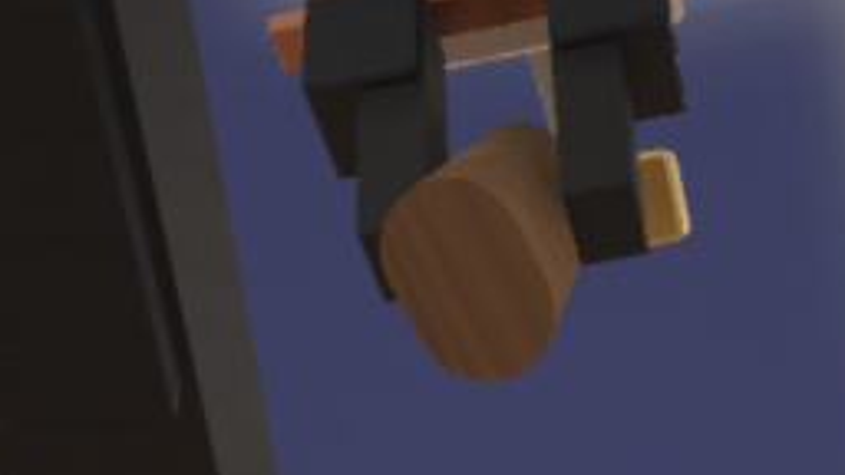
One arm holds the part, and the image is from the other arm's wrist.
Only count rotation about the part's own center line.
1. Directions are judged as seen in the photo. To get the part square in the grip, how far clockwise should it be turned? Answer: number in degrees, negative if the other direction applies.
17
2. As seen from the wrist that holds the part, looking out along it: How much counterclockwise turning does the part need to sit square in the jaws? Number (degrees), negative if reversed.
17
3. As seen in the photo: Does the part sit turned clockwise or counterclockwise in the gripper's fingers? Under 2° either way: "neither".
counterclockwise
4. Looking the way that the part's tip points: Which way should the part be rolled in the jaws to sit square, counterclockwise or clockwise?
counterclockwise
